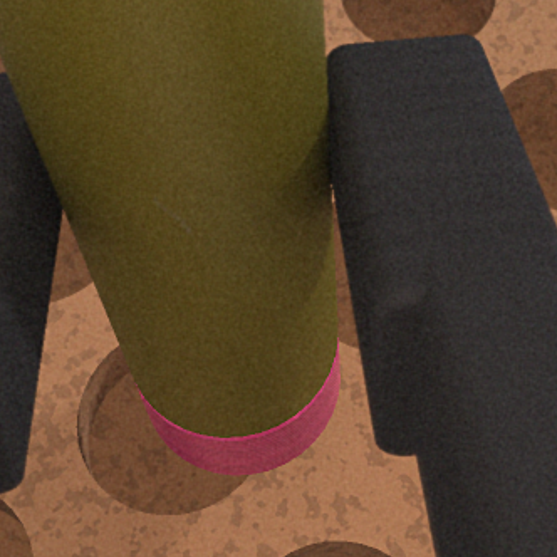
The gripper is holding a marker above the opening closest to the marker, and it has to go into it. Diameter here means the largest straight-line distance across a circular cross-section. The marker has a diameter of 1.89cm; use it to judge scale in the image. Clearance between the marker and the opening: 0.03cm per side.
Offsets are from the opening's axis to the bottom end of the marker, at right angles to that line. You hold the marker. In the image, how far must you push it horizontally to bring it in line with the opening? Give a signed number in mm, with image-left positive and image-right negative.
+7.3 mm
